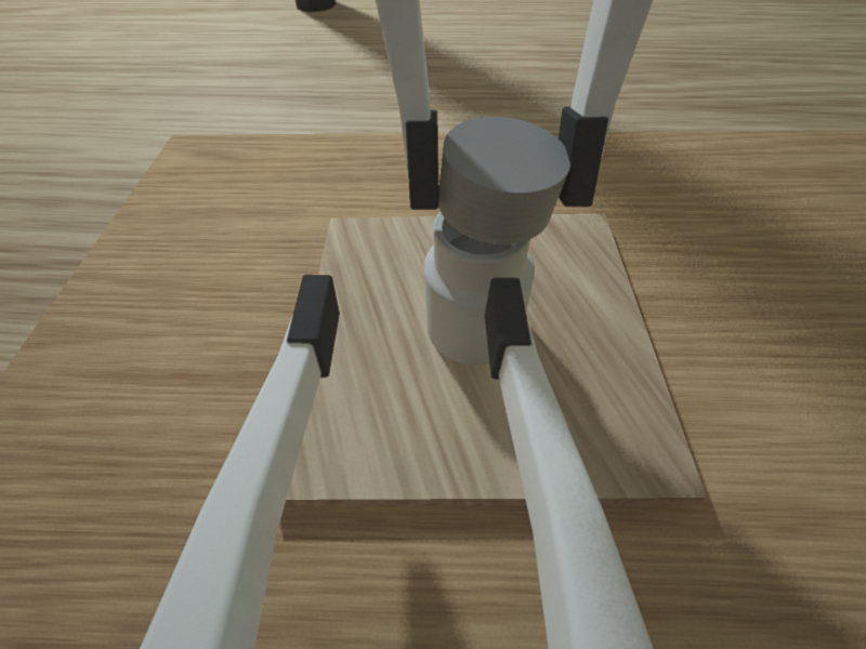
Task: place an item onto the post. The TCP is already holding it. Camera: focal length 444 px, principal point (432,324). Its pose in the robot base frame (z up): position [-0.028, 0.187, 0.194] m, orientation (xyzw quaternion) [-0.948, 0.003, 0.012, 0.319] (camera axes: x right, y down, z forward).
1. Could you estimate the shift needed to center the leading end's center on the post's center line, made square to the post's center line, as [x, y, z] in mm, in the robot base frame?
[-3.2, -0.2, 0.0]
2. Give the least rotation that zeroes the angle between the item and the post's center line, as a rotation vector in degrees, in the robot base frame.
[-2, -6, 0]
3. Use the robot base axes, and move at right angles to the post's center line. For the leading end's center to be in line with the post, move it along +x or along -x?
-x
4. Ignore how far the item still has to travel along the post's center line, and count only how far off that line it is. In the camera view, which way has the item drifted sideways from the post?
To the right
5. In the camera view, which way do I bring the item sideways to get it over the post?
To the left
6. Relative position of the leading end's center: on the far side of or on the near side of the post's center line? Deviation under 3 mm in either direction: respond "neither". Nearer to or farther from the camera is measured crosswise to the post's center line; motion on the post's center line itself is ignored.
neither
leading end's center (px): (494,204)
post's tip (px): (482,226)
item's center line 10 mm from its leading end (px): (500,176)
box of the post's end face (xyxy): [435, 197, 529, 259]
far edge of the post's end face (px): (485,197)
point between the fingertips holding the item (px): (497,198)
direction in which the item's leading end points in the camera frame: [-0.07, 0.58, 0.81]
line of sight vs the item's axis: 51.8°
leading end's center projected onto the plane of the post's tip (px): (492,225)
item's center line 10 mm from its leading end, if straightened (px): (497,176)
